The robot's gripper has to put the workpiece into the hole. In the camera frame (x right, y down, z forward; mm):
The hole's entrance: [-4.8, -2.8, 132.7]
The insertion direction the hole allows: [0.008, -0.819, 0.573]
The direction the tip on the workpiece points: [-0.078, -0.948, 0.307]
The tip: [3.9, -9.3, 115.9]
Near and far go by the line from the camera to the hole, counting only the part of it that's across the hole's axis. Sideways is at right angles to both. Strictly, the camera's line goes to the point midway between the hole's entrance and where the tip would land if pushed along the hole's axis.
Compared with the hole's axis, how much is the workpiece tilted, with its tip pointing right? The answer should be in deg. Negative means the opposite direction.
-5
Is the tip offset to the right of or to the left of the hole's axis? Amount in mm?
right, 8.5 mm
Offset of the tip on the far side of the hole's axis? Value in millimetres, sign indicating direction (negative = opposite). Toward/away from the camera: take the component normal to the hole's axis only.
-17.5
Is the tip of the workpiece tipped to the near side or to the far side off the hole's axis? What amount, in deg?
near side, 17°
